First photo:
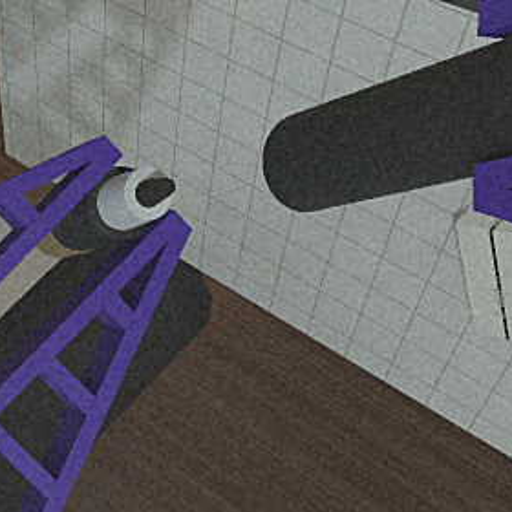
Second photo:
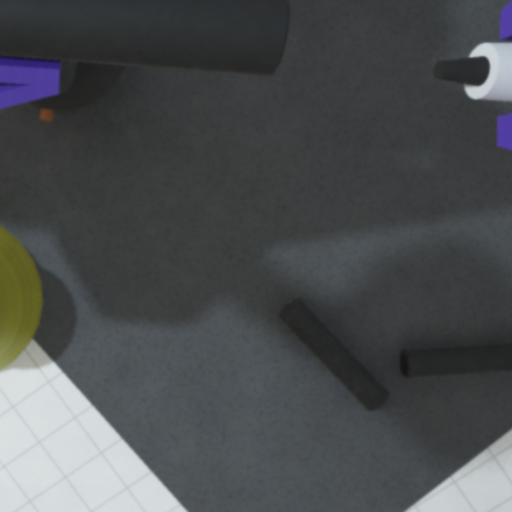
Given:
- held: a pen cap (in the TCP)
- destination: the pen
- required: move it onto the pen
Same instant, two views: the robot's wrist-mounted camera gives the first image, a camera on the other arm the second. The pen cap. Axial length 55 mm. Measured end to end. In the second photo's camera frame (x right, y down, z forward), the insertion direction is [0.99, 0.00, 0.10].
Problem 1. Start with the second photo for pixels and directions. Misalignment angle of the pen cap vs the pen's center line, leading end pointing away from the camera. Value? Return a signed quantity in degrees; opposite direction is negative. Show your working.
If it were straight, the pen cap would be seen about 70° from end-on
It's seen about 75° from end-on
Its back end leans 75 - 70 = 5° away from the camera, so its leading end points towards the camera
Answer: -5

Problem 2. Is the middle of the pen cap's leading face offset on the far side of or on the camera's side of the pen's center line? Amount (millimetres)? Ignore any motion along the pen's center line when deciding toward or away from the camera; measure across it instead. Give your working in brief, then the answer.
The second photo: leading end at (276, 33), pen at (438, 69)
The first photo: leading end at (303, 163), pen at (167, 186)
Let g be the gap along the axis, d the offset away from the second photo's camera, and s the offset downward in the second photo
s ≈ -4.1 mm
In the second photo it looks 21.9 mm out along the axis: 0.86 g + 0.52 d + 0.01 s = 21.9
In the first photo it looks 16.0 mm out along the axis: 0.44 g + 0.89 d - 0.16 s = 16.0
Solving: g = 21.5 mm, d = 6.6 mm
Answer: Far side, 6.6 mm

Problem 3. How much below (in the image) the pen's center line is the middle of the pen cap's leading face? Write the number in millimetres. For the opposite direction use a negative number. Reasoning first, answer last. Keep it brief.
Leading end at (276, 33), pen at (438, 69)
Gap along the axis ≈ 21.7 mm
Pushed straight on, it lands at (418, 39)
Its miss has a component of 30.1 px up in the image
Scale that way ≈ 7.38 px/mm
Offset = 30.1 / 7.38 = 4.1 mm
Answer: -4.1

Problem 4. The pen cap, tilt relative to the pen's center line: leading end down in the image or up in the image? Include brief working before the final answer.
Leading end at (276, 33)
30 mm back along its center line: (69, 16)
If it were straight, that would be at (70, 25)
The difference has a component of 8.9 px up in the image
At about 7.5 px/mm, that's 8.9 / 7.5 = 1.2 mm
Its back end leans asin(1.2 / 30) = 2° that way, so its leading end points down in the image
Answer: Down
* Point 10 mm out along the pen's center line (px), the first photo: (200, 175)
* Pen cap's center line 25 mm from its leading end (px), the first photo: (462, 117)
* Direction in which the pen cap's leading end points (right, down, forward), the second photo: [1.00, 0.07, 0.03]
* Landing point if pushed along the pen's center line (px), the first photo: (219, 189)

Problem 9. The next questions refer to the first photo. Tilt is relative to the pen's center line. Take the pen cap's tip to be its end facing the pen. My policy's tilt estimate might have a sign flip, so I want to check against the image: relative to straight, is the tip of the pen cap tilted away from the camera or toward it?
The tip is tilted toward the camera.

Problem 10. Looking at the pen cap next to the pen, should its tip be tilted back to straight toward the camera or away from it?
Its tip should be tilted back away from the camera.
